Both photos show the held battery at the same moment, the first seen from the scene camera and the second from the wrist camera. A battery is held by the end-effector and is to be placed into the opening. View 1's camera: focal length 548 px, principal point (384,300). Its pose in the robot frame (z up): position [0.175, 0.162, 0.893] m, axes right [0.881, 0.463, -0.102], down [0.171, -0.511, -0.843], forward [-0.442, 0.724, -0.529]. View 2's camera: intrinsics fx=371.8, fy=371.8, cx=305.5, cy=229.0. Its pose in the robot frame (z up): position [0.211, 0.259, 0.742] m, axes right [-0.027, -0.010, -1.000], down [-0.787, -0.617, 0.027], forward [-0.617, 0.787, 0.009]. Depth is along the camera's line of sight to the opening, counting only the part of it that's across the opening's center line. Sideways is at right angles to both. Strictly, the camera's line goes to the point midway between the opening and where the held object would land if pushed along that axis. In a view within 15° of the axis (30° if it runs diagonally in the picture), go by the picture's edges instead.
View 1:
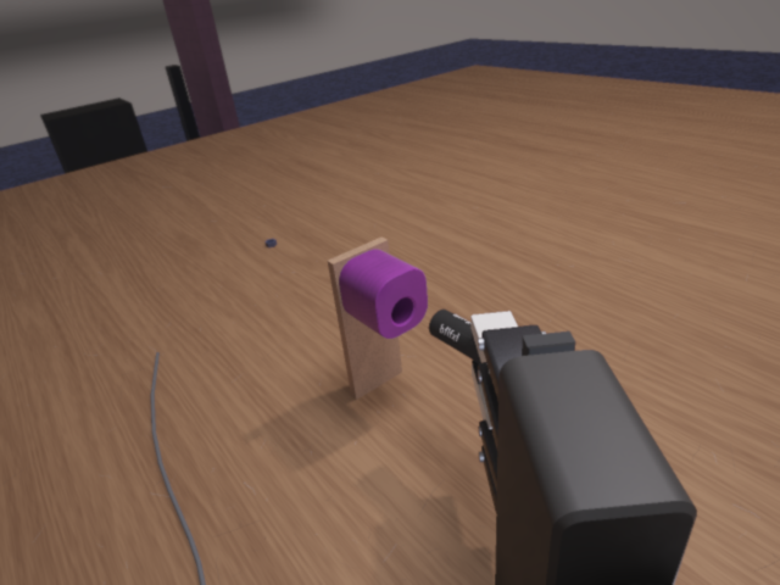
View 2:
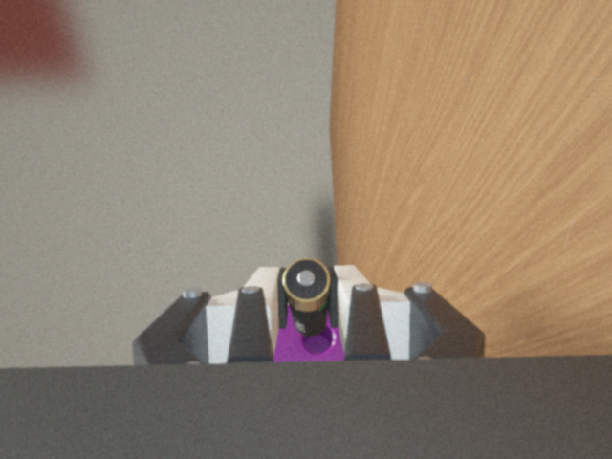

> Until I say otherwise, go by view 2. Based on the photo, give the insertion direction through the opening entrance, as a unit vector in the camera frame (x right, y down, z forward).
[0.02, 0.47, 0.88]

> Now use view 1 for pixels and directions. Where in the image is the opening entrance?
(403,311)

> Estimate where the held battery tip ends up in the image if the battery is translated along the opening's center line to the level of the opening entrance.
(407,304)

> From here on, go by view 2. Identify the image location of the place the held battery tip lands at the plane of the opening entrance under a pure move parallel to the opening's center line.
(310,332)

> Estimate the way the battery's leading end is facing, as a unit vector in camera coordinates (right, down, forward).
[0.03, 0.46, 0.89]

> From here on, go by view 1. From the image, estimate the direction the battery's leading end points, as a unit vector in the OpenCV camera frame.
[-0.61, -0.36, 0.71]

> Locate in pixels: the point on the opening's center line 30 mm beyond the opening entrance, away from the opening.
(444,335)

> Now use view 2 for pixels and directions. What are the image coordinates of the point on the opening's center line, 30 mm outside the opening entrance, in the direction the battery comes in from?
(318,321)

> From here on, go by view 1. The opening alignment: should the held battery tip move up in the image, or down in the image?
down

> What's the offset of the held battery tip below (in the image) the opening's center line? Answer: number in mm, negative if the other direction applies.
-4.1

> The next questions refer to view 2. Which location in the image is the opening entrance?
(317,337)

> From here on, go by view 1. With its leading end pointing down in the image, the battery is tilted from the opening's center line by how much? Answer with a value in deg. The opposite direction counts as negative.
0.3

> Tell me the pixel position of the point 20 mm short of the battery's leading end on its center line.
(469,339)

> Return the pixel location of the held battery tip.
(439,322)

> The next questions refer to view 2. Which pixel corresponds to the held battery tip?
(310,319)

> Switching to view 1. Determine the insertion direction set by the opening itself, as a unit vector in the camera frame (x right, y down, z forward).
[-0.61, -0.36, 0.70]

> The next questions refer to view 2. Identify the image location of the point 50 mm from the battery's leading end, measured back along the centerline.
(306,278)

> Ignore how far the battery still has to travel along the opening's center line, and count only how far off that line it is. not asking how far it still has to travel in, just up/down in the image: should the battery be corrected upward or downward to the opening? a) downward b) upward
a

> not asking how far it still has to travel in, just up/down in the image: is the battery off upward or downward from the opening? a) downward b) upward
b
